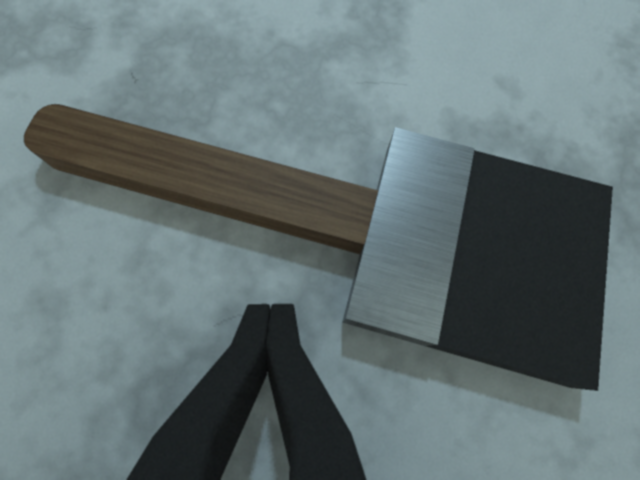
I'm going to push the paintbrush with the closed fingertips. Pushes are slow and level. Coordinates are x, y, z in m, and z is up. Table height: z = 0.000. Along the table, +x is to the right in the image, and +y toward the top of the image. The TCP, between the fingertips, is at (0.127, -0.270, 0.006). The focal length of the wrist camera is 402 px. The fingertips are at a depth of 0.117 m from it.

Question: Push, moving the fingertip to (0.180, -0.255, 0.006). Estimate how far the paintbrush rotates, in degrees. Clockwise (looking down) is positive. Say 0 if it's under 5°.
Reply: -19

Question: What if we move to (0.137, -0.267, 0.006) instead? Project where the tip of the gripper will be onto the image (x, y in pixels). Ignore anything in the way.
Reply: (303, 309)

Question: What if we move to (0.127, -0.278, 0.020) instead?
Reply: (265, 347)

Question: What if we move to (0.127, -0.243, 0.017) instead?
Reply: (271, 222)
